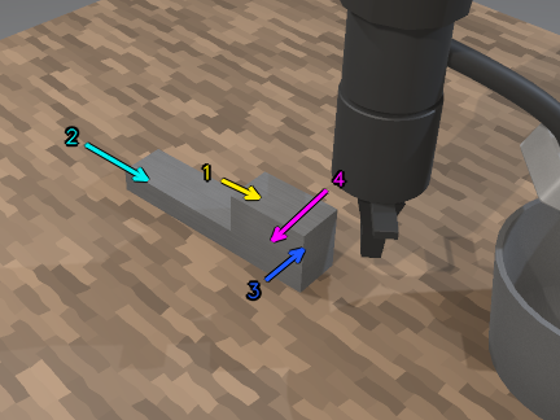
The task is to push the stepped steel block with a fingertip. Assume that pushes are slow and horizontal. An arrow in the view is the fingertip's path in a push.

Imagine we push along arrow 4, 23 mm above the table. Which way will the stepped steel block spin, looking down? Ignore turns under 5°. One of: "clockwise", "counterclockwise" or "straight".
clockwise
